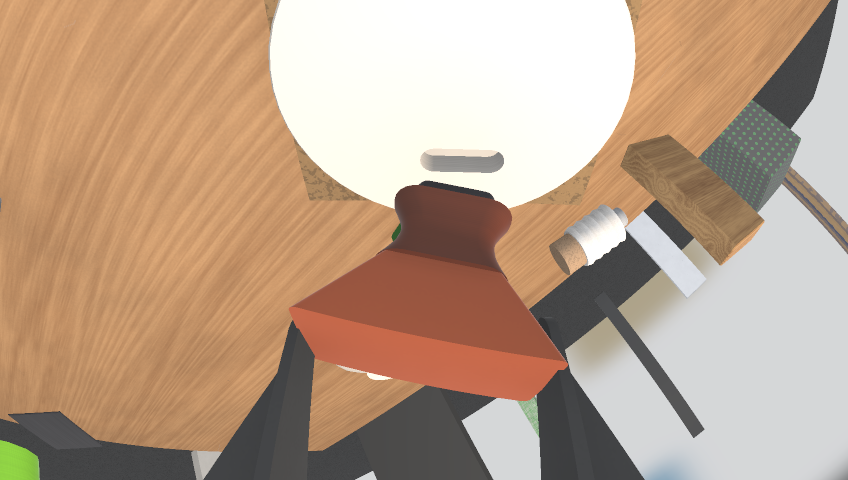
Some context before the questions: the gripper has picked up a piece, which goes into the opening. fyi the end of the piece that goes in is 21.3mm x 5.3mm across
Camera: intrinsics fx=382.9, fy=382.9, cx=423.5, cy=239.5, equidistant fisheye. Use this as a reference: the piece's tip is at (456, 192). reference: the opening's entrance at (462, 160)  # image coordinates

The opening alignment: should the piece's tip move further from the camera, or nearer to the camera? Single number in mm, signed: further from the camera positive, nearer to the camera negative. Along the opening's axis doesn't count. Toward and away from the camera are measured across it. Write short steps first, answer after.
Tip at (456, 192), opening at (462, 160)
Gap along the axis ≈ 11.1 mm
Pushed straight in, it lands at (454, 167)
Its miss has a component of 6.0 px further from the camera
Scale that way ≈ 2.74 px/mm
Offset = 6.0 / 2.74 = 2.2 mm
Answer: -2.2

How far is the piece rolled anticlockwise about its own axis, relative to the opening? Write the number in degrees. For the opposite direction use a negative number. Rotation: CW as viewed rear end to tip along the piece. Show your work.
Across its tip, its midline runs from (420, 185) to (492, 200)
Matched to the opening, that would run from (420, 188) to (493, 197)
So it's rolled about 5° clockwise
Answer: -5

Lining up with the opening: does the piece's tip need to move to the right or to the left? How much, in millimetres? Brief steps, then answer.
Tip at (456, 192), opening at (462, 160)
Gap along the axis ≈ 11.1 mm
Pushed straight in, it lands at (454, 167)
Its miss has a component of 8.1 px to the left
Scale that way ≈ 3.46 px/mm
Offset = 8.1 / 3.46 = 2.3 mm
Answer: 2.3 mm right

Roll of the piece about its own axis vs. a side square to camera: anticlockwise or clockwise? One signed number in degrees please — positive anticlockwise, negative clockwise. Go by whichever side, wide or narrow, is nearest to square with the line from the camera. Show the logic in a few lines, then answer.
Across its tip, its midline runs from (420, 185) to (492, 200)
Square to the camera, that would run from (420, 186) to (492, 200)
So it's rolled about 0°
Answer: 0

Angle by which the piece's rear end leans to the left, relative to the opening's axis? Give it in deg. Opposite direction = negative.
9

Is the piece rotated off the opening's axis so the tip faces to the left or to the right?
Right

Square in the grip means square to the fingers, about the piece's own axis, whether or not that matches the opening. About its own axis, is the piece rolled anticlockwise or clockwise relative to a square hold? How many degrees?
5° clockwise

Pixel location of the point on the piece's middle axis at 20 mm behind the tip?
(445, 249)

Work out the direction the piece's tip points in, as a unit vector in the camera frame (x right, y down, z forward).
[0.18, -0.75, 0.64]

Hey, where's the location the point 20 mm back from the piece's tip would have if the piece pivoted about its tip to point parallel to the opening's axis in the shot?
(459, 250)

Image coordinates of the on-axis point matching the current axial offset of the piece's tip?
(464, 186)

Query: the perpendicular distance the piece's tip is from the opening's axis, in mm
3.2
